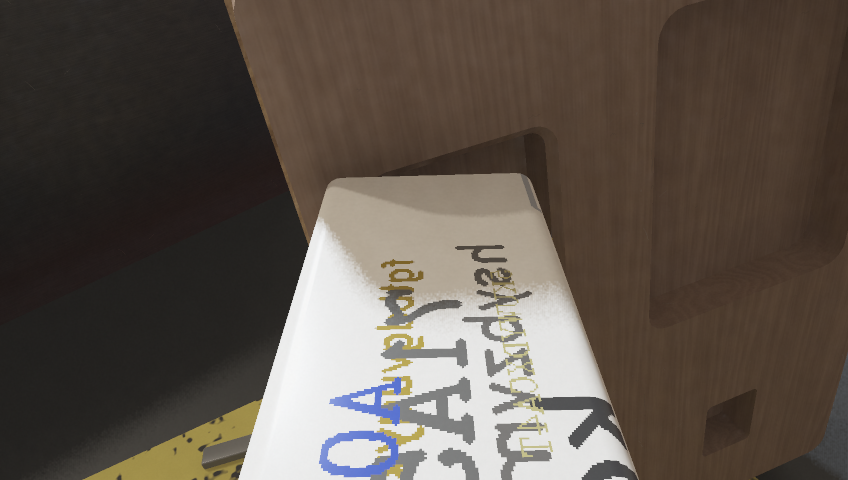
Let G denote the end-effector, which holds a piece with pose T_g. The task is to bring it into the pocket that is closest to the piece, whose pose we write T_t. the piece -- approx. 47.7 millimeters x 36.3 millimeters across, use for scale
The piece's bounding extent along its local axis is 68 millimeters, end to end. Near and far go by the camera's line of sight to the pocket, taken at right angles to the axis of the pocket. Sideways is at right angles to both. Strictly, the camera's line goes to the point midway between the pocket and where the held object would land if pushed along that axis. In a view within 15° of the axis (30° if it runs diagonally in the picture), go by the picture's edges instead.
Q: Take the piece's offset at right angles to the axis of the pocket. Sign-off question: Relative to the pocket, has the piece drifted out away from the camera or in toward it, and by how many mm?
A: In toward the camera, 8.6 mm
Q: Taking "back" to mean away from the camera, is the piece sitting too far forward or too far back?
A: too far forward
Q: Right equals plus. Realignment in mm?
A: 11.0 mm
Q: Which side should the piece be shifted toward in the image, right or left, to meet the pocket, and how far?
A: Right, 11.0 mm
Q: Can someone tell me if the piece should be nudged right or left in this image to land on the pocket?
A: It should be nudged right.
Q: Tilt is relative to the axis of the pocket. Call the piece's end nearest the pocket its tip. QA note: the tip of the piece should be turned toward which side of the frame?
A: Left
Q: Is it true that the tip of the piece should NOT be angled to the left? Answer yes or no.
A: no
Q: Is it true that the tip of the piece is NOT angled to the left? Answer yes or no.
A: yes
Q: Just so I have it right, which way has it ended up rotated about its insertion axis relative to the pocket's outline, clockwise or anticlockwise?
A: Clockwise
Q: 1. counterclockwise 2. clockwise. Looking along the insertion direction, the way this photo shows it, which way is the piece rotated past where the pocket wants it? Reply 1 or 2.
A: 2
